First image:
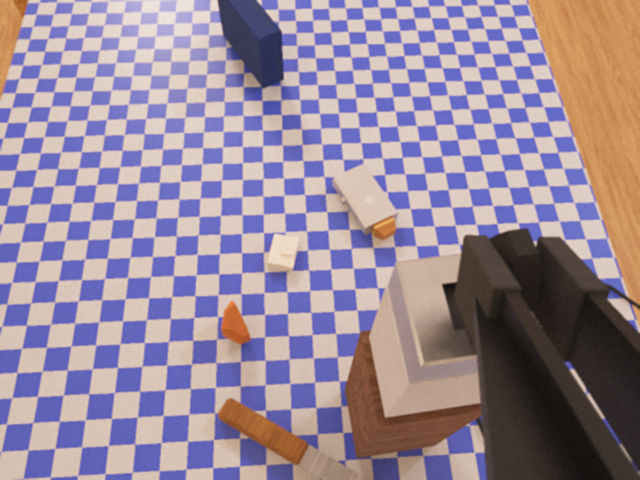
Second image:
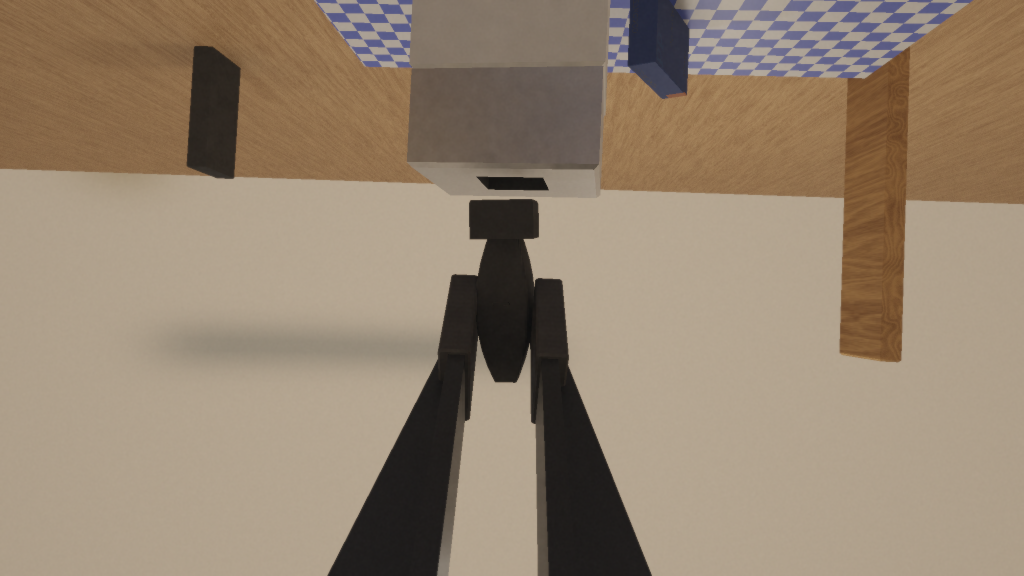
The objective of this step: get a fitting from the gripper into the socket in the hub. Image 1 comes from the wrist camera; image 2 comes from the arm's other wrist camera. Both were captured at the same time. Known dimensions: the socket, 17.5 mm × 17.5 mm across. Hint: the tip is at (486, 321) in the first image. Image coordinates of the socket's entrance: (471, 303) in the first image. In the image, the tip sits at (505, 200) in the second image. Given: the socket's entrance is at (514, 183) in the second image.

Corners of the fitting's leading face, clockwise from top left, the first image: (458, 304), (500, 299), (515, 338), (470, 344)
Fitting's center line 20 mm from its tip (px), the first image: (499, 291)
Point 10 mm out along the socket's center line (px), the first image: (479, 292)
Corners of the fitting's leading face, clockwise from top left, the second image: (470, 199), (531, 198), (537, 201), (481, 202)
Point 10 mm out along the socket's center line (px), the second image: (512, 220)
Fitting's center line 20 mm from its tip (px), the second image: (506, 278)
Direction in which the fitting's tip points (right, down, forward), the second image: [-0.01, -0.99, -0.10]
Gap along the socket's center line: 6.1 mm
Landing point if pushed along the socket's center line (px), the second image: (506, 176)
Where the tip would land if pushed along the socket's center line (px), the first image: (480, 327)
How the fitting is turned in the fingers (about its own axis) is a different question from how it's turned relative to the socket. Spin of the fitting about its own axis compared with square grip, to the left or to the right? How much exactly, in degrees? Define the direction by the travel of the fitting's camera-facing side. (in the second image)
8 deg left
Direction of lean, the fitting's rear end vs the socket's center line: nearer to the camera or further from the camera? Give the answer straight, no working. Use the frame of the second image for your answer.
Further
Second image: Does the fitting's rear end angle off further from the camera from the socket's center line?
Yes
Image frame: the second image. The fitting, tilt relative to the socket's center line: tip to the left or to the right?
Left
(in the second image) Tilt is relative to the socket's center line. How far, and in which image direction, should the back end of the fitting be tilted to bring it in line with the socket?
3° to the left
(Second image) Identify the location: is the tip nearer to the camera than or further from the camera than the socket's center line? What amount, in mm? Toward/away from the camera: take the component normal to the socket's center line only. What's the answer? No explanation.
8.8 mm nearer
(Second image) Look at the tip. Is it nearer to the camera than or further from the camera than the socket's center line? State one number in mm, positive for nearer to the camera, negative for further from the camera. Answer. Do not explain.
8.8
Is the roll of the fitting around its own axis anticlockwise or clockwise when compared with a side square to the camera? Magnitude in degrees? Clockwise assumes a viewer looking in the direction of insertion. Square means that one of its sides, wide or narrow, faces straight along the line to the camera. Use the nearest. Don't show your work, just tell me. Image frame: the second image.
8 deg anticlockwise
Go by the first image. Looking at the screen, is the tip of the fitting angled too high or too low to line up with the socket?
Too low
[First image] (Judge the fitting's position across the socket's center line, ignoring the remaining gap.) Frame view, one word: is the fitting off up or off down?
down
